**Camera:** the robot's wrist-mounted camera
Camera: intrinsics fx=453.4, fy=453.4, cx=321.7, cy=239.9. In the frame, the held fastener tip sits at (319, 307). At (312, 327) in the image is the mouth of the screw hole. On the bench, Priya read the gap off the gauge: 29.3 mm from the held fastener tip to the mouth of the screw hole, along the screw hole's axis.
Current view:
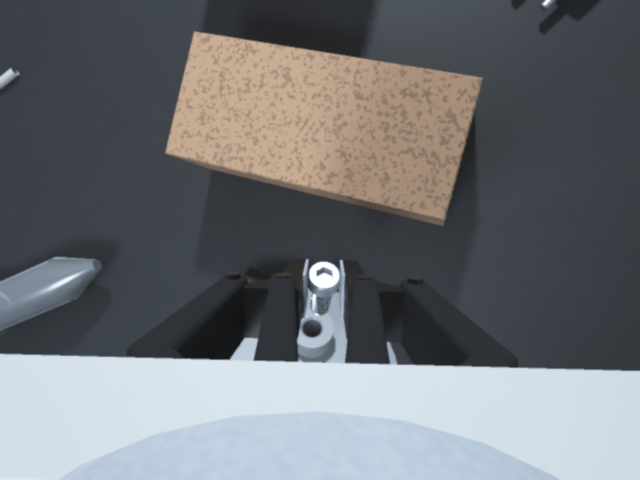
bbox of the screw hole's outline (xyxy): [302, 318, 321, 336]
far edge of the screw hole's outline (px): (312, 318)
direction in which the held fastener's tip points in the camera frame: [-0.07, 0.58, 0.81]
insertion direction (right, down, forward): [-0.02, 0.61, 0.79]
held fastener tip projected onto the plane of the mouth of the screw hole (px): (318, 338)

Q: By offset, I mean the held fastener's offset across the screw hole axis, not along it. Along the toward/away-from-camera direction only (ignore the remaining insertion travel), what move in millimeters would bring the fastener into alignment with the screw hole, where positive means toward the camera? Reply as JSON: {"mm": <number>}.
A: {"mm": -5.6}

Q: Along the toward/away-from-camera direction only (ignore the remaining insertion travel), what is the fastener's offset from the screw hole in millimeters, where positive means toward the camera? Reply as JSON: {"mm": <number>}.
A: {"mm": 5.6}

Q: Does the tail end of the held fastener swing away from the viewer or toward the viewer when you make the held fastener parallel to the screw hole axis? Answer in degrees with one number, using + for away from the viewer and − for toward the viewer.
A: 1.9

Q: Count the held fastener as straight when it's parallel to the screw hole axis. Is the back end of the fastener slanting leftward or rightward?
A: It slants rightward.

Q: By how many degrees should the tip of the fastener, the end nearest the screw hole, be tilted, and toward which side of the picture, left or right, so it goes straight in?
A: 2.7° to the right
